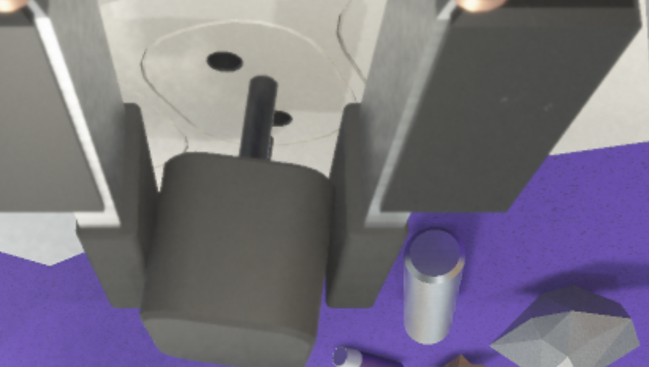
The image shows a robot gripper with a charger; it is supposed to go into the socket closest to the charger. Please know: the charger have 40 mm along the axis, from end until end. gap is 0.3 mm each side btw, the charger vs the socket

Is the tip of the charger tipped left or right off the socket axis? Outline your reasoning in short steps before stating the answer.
Tip at [263, 109]
30 mm back along its center line: [237, 288]
If it were straight, that would be at [250, 287]
The difference has a component of 13.7 px left
At about 6.45 px/mm, that's 13.7 / 6.45 = 2.1 mm
Its tail end leans asin(2.1 / 30) = 4° that way, so its tip points right
Final answer: Right
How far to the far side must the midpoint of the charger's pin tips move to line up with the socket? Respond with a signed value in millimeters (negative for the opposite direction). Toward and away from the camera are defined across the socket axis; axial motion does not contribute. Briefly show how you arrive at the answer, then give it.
Tip at [263, 109], socket at [251, 91]
Gap along the axis ≈ 4.8 mm
Pushed straight in, it lands at [264, 82]
Its miss has a component of 10.1 px to the near side
Scale that way ≈ 3.22 px/mm
Offset = 10.1 / 3.22 = 3.1 mm
Final answer: +3.1
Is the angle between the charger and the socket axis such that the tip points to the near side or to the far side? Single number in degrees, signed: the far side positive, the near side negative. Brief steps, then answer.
If it were straight, the charger would be seen about 61° from end-on
It's seen about 64° from end-on
Its tail end leans 64 - 61 = 3° to the far side, so its tip points to the near side
Final answer: -3
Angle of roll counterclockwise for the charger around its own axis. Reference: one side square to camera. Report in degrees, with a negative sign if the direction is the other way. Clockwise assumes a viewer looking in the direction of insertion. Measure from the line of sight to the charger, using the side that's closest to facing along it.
+3
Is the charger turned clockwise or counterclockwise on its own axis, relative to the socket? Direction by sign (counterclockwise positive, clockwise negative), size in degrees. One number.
-27
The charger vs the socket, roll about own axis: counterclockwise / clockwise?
Clockwise
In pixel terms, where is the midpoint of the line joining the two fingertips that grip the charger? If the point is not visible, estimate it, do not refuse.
[242, 252]
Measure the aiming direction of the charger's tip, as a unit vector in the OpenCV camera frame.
[0.14, -0.98, 0.16]
